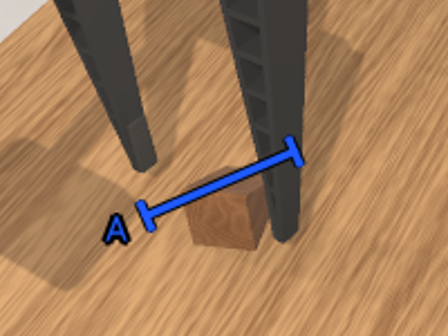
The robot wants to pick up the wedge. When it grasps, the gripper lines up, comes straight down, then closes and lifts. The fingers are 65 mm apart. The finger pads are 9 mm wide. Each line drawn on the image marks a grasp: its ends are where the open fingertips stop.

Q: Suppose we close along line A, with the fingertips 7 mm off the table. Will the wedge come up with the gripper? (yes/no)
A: no
